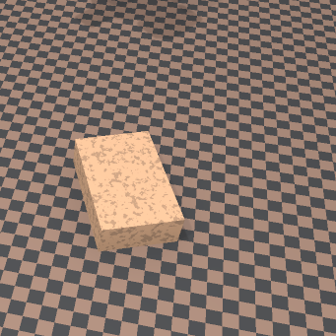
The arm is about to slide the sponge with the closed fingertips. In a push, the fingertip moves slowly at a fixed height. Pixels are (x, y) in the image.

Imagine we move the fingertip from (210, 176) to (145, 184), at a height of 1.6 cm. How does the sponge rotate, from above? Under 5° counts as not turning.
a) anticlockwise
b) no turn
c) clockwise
b
